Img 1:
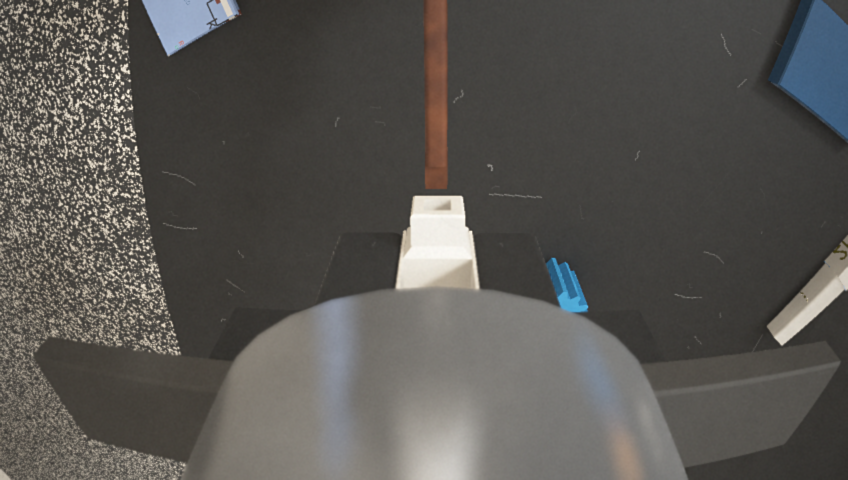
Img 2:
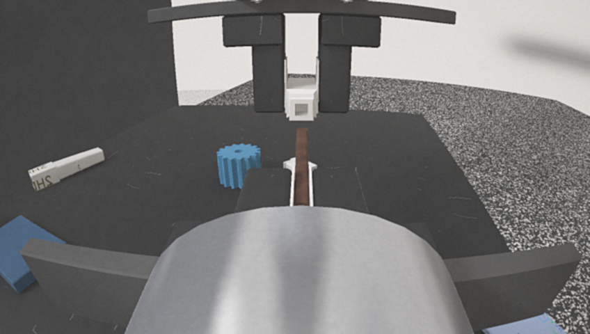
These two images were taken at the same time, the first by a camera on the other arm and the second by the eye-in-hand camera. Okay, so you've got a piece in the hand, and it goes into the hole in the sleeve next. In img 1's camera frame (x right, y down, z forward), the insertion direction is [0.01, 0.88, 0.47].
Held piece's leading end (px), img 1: (436, 185)
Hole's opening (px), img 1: (437, 204)
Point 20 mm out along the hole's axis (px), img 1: (437, 102)
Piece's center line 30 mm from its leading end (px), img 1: (435, 42)
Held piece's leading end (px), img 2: (302, 132)
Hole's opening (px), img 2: (301, 109)
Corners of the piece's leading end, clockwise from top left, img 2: (296, 127), (307, 127), (307, 137), (296, 137)
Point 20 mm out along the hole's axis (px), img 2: (301, 128)
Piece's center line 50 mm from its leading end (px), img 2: (301, 202)
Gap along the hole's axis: 0 mm
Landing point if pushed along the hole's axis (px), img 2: (302, 132)
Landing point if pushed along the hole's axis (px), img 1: (436, 185)
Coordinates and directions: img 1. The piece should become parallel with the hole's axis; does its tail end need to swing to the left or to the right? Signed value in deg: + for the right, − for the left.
0
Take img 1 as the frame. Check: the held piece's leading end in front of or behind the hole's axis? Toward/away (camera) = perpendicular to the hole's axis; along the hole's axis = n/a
Behind
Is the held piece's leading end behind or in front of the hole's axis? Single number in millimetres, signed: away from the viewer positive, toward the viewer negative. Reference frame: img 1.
+10
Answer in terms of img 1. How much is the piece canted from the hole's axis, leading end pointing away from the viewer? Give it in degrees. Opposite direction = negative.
0
